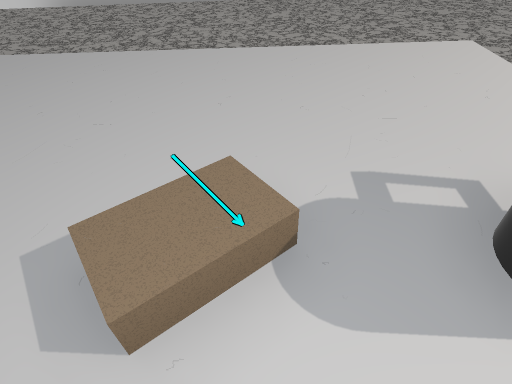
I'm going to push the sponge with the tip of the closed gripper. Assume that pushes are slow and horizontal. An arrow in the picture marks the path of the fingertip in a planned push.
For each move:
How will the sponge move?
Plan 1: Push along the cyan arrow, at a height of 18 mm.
It slides, and turns clockwise by about 40° (seen from above).
